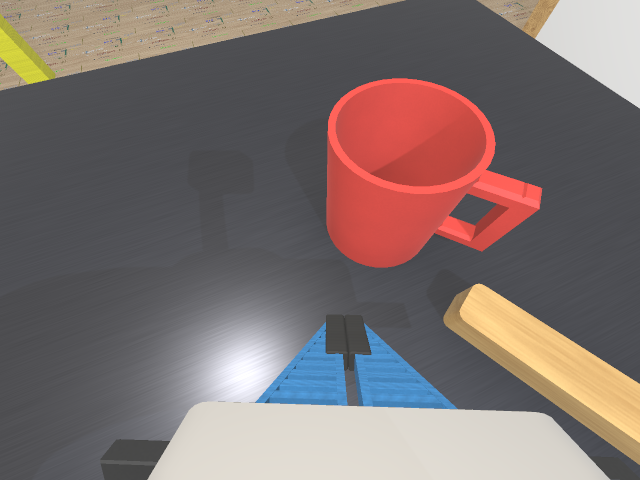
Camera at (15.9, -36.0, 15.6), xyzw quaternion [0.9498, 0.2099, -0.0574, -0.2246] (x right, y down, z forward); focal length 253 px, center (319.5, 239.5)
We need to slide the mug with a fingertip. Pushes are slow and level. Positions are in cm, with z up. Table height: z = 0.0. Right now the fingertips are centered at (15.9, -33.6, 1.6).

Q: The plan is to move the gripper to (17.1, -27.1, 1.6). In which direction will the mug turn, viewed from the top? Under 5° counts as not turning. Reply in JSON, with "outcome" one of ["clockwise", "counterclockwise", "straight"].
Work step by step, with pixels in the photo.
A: The push goes from (343, 322) to (401, 232).
In the photo, it goes mostly up.
The center of mass is at (396, 195). Projected to the push's height, it's at (389, 211).
The push's line passes right of the center of mass.
Pushing up, right of the center of mass, turns it counterclockwise.
Answer: {"outcome": "counterclockwise"}
